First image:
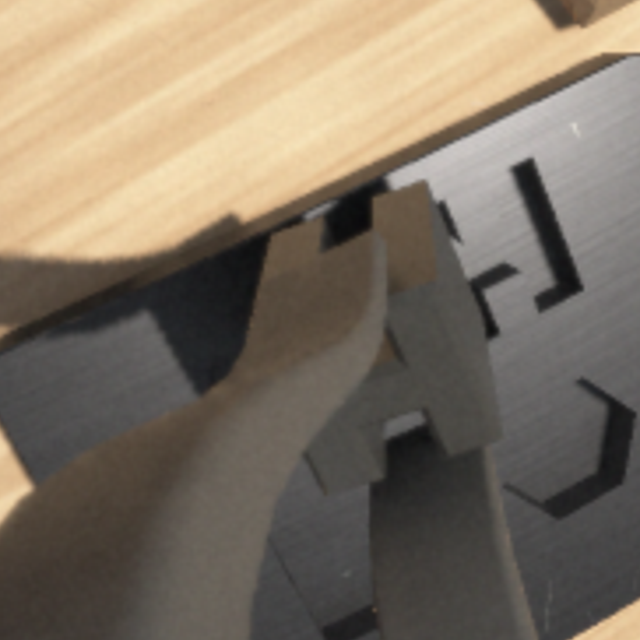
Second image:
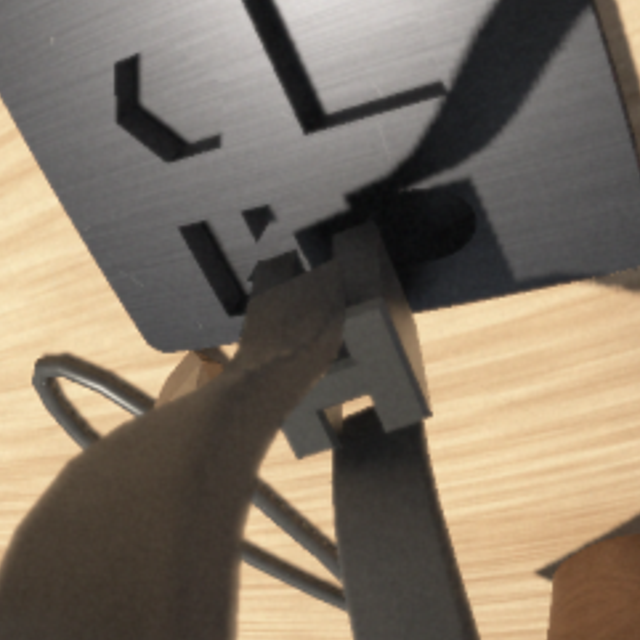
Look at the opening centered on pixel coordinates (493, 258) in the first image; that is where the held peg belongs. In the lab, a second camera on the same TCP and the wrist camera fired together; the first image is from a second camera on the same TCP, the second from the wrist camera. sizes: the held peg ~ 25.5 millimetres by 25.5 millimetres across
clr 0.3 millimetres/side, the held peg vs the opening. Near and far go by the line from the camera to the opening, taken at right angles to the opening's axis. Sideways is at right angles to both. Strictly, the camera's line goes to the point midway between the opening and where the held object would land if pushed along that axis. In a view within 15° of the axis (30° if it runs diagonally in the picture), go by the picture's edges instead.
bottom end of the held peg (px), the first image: [378, 273]
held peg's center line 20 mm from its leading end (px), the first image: [378, 334]
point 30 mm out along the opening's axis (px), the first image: [566, 300]
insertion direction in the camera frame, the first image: [-0.22, -0.05, 0.97]
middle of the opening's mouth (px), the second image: [251, 263]
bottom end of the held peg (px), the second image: [338, 291]
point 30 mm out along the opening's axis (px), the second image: [199, 352]
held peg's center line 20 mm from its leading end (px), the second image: [337, 338]
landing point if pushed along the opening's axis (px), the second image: [343, 277]
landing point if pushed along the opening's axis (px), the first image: [371, 267]
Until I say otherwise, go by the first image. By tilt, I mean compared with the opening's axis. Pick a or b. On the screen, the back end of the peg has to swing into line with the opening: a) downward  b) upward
b
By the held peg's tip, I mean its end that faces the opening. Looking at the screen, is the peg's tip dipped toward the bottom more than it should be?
No
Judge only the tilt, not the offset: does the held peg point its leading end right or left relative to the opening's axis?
right
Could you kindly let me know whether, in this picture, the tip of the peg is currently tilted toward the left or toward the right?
The tip is tilted toward the right.
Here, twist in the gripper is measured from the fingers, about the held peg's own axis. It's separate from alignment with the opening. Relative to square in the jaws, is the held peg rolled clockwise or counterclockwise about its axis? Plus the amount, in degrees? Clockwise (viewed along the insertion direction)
6 deg clockwise
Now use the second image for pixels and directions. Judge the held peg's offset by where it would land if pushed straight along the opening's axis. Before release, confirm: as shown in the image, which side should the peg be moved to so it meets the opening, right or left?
Left
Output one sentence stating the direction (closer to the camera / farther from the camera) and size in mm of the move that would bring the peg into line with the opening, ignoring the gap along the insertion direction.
Move it 8 mm farther from the camera.
